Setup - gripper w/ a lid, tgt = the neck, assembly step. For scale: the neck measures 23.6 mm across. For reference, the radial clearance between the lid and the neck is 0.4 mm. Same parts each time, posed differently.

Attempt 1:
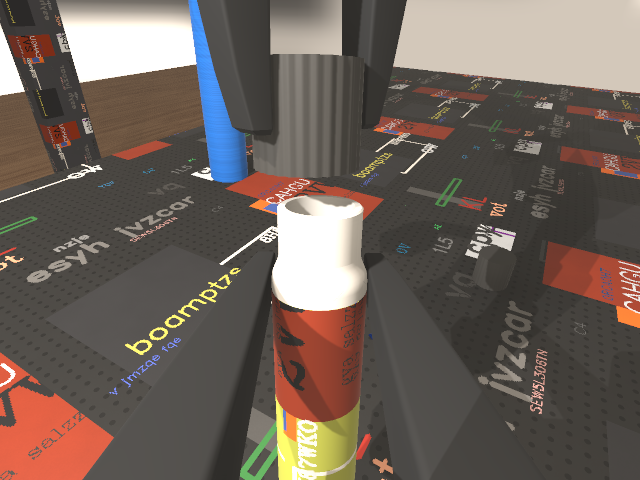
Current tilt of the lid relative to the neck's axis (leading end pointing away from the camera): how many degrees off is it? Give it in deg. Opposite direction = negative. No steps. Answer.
0
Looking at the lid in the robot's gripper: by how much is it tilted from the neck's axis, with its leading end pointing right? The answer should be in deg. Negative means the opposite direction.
0
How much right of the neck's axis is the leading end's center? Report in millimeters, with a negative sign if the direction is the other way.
-3.8
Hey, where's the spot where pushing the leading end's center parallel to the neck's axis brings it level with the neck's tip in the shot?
(306, 200)

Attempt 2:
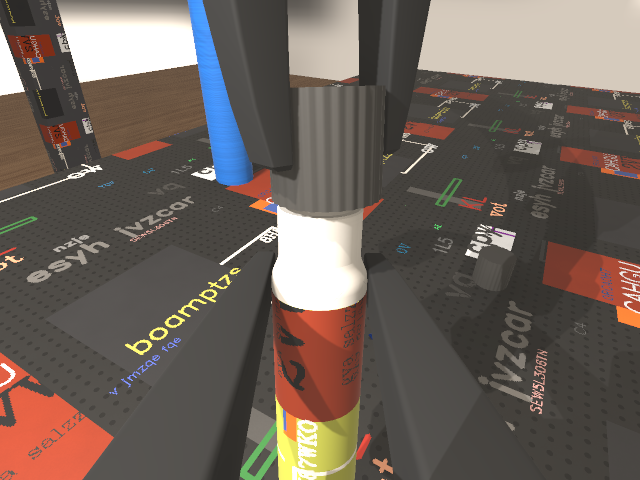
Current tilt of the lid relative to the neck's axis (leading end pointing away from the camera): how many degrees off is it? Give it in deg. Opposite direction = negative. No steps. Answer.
0
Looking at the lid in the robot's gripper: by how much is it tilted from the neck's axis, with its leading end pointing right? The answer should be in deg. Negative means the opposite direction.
2
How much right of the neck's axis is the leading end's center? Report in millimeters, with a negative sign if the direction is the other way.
1.6
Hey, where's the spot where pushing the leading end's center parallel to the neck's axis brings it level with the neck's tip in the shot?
(326, 208)

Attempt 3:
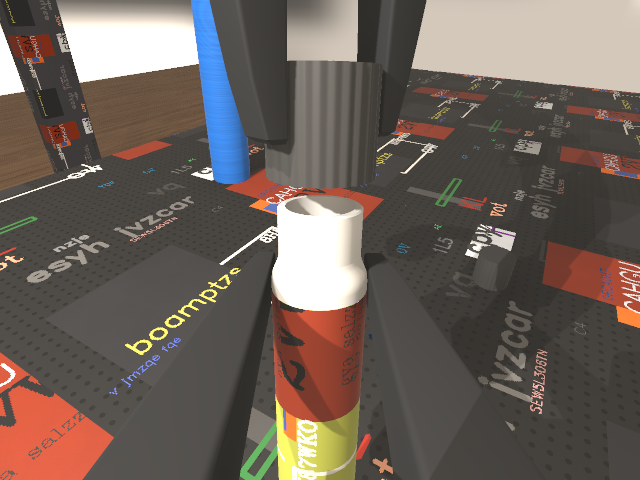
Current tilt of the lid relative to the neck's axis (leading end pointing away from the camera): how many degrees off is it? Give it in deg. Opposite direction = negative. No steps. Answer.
0
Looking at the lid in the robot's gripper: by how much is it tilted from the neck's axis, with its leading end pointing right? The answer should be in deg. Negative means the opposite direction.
0
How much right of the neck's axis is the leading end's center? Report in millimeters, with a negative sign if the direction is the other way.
0.0
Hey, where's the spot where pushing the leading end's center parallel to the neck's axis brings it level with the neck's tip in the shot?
(320, 205)

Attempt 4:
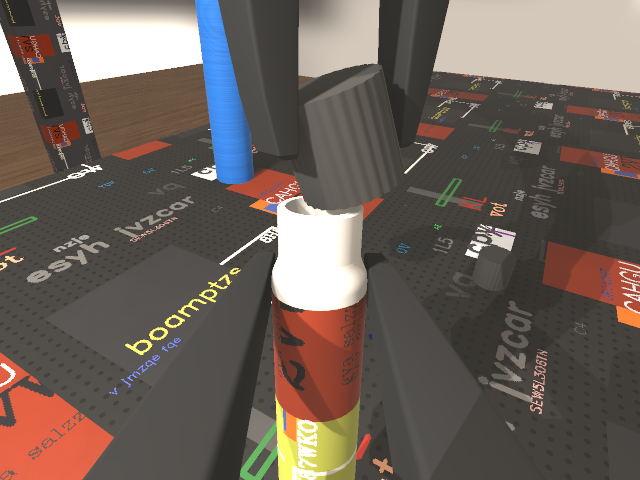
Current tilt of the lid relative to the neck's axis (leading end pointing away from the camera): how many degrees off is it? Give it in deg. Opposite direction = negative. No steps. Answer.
12
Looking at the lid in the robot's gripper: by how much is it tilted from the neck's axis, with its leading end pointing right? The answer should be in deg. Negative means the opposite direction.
18
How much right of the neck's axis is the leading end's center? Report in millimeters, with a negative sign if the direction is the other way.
8.8
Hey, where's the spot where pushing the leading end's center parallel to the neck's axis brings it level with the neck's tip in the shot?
(351, 201)

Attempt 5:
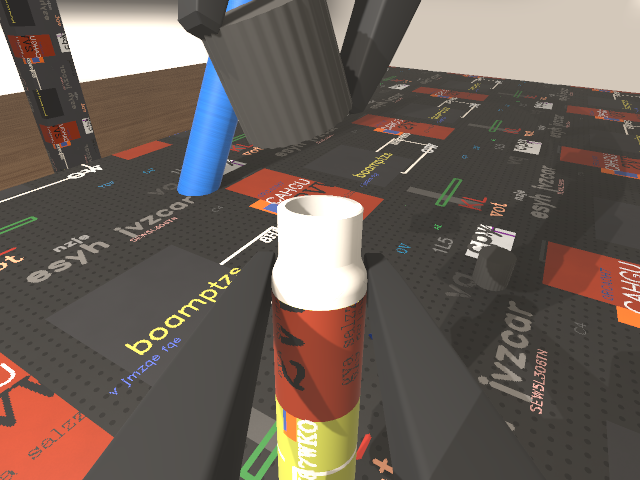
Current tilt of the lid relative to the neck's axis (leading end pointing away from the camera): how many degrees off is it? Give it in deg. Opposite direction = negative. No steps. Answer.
18
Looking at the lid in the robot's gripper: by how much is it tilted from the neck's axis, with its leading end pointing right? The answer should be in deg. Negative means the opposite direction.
18
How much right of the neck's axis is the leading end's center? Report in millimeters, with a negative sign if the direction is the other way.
-5.8
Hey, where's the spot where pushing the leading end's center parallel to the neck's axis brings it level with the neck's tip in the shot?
(299, 201)

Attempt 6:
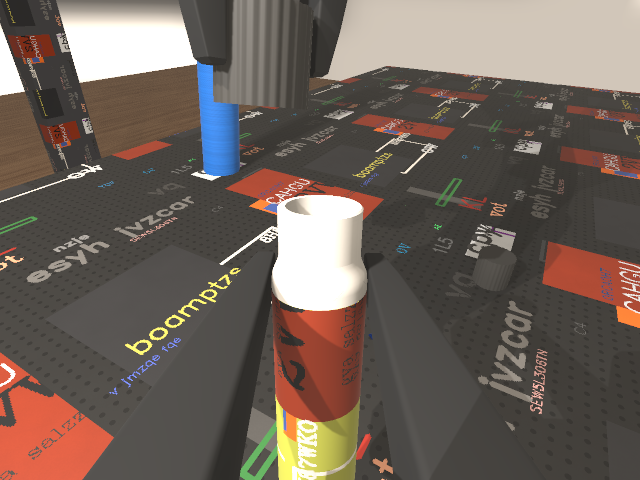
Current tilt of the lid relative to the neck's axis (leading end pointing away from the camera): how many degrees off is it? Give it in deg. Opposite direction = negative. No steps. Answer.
-2
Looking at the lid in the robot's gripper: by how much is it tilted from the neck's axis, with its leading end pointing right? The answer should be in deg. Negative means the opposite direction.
-4
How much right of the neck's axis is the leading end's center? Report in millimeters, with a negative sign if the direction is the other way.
-16.7
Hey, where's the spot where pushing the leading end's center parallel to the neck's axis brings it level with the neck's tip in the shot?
(264, 183)

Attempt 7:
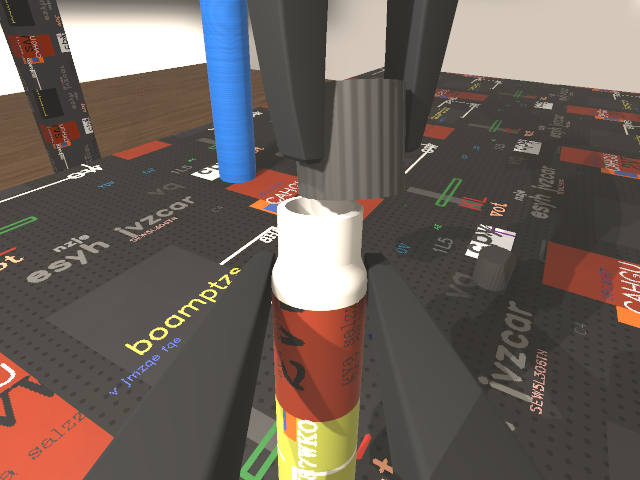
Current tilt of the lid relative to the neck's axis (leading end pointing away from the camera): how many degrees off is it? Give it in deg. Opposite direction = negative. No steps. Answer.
-6
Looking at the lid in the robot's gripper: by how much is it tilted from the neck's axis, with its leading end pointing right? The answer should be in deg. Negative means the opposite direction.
4
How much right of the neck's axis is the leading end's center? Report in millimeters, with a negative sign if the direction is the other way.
8.3
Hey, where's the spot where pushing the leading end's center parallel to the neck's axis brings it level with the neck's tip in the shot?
(350, 203)

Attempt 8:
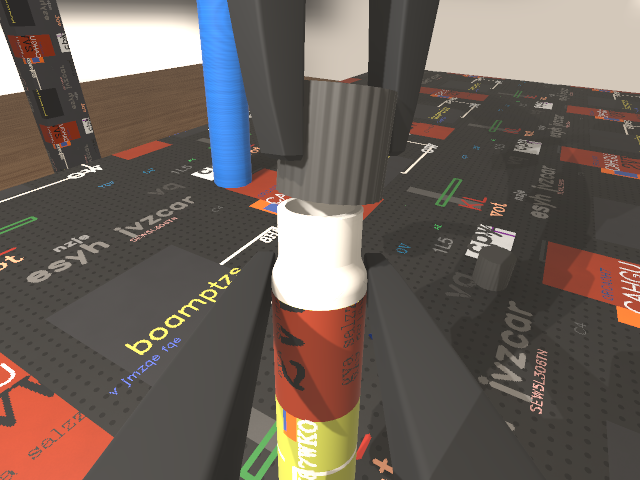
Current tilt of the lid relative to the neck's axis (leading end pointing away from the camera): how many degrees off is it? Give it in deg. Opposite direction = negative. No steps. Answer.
-3
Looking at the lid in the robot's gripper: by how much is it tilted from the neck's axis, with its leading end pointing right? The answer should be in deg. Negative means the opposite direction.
-5
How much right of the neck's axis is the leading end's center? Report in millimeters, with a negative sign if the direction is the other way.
2.3
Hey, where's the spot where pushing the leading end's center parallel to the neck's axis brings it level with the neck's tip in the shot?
(328, 204)
